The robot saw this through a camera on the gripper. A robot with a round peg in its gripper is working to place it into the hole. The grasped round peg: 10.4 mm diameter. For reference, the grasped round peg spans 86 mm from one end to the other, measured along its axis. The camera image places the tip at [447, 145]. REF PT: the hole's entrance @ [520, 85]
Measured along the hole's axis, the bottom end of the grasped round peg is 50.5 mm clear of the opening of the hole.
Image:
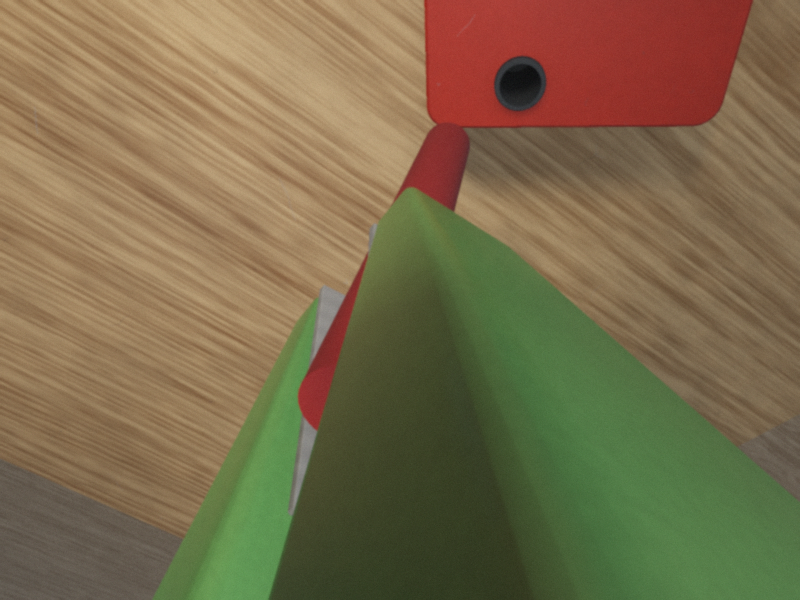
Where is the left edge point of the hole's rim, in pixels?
[499, 86]
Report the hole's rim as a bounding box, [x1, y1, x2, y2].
[499, 63, 541, 106]
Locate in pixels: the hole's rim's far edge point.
[519, 106]
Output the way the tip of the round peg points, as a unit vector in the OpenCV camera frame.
[0.18, -0.53, 0.83]
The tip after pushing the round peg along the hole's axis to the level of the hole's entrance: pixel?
[457, 83]
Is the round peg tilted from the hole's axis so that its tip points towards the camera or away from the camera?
away
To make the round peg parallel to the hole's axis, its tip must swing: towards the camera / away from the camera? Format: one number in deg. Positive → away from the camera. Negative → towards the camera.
-5
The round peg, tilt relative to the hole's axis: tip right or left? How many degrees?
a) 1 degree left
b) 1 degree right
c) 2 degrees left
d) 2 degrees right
d
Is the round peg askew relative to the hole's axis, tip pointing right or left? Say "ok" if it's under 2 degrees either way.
right
